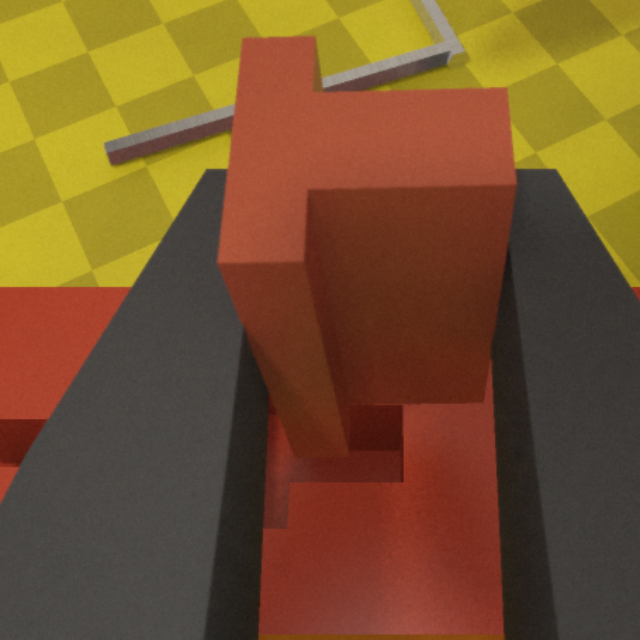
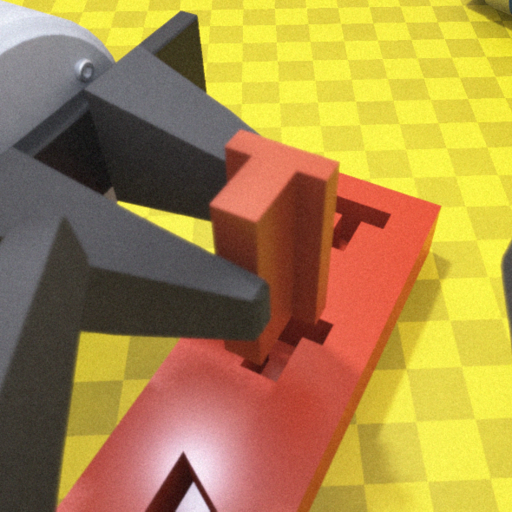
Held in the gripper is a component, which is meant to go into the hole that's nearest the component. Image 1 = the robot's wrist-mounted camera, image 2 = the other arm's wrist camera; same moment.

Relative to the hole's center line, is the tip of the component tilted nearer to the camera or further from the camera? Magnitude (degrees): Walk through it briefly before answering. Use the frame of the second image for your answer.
Tip at (265, 322)
30 mm back along its center line: (263, 228)
If it were straight, that would be at (260, 232)
The difference has a component of 4.3 px further from the camera
At about 3.89 px/mm, that's 4.3 / 3.89 = 1.1 mm
Its back end leans asin(1.1 / 30) = 2° that way, so its tip points nearer to the camera
Answer: Nearer, 2°

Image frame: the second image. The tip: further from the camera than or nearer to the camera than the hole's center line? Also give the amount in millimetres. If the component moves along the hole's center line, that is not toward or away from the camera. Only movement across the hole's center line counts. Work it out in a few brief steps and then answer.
The second image: tip at (265, 322), hole at (278, 340)
The first image: tip at (390, 367), hole at (319, 442)
Let g be the gap along the axis, d the offset away from the second image's camera, and s the offset to the right in the second image
s ≈ -3.0 mm
In the second image it looks 3.9 mm out along the axis: 0.54 g + 0.84 d + 0.01 s = 3.9
In the first image it looks 9.3 mm across the axis (right is positive): -0.95 d - 0.3 s = 9.3
Solving: g = 21.0 mm, d = -8.8 mm
Answer: Nearer, 8.8 mm
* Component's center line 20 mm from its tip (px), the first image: (383, 283)
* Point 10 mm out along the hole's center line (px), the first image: (314, 416)
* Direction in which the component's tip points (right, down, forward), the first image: [0.04, 0.53, 0.85]
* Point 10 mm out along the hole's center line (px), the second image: (277, 318)
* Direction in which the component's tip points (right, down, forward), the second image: [-0.02, 0.68, 0.73]
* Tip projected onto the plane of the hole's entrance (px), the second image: (267, 370)
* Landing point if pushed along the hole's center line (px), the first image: (388, 429)
